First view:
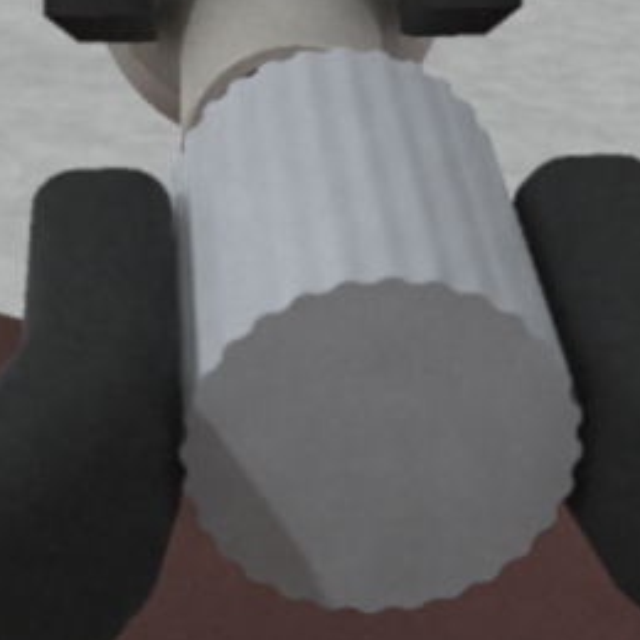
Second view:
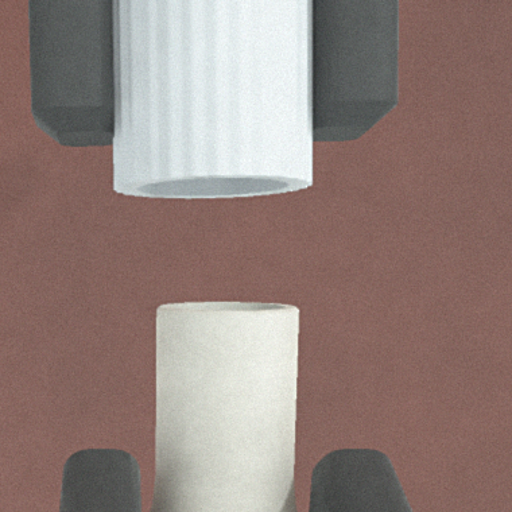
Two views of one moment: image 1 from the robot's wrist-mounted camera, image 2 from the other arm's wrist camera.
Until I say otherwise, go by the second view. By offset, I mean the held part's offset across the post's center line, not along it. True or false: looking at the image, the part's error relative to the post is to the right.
False
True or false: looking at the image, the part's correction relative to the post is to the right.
True
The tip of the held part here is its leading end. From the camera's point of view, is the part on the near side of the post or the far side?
The near side.
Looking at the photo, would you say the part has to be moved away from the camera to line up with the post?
Yes
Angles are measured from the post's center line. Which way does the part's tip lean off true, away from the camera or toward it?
Toward
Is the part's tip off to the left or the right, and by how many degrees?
The right, 2°
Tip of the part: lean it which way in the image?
Left
